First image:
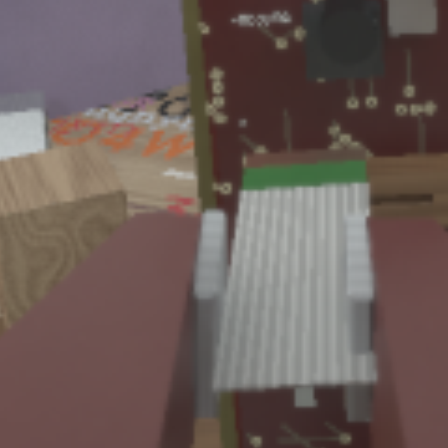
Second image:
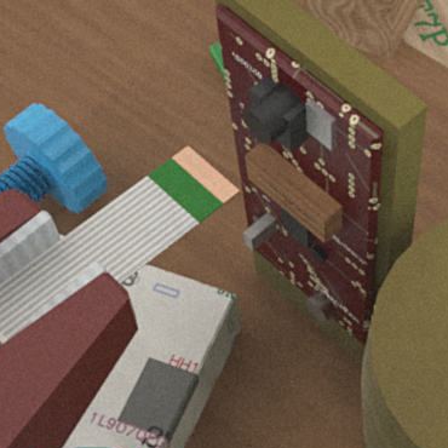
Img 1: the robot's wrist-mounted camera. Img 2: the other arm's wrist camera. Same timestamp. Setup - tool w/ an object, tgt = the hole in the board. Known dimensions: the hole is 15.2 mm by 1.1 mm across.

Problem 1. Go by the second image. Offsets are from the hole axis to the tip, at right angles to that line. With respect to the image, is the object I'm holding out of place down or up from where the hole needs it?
up
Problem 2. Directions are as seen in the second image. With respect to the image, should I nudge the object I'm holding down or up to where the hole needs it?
down
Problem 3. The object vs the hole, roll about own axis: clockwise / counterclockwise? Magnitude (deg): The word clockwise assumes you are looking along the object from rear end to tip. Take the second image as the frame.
Counterclockwise, 2°
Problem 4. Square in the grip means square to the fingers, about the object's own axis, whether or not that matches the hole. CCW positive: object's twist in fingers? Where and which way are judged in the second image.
+6°
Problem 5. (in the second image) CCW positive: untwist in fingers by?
-6°
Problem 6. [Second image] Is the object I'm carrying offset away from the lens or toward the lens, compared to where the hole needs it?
It's offset toward the lens.
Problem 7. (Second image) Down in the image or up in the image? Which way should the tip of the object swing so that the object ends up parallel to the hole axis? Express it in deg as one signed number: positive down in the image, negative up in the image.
-1
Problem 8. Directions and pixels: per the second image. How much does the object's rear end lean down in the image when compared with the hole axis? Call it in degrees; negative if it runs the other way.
-1
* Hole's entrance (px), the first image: (373, 202)
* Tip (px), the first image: (305, 152)
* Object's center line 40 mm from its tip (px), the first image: (297, 329)
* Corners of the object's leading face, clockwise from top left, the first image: (247, 154), (363, 146), (364, 150), (248, 158)
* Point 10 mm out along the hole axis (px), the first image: (377, 239)
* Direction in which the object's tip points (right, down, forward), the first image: [0.07, -0.22, 0.97]
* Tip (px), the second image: (213, 168)
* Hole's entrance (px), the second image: (284, 199)
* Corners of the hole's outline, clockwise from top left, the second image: (258, 175), (311, 220), (311, 223), (258, 178)
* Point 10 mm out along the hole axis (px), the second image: (248, 229)
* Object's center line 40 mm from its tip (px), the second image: (41, 298)
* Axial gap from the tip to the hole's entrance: 9.8 mm
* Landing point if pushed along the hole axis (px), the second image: (251, 138)
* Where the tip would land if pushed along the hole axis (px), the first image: (305, 119)
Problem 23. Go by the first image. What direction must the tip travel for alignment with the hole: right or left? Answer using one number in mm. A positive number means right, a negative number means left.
8.2
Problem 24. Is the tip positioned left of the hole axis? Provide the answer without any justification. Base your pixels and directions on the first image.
Yes
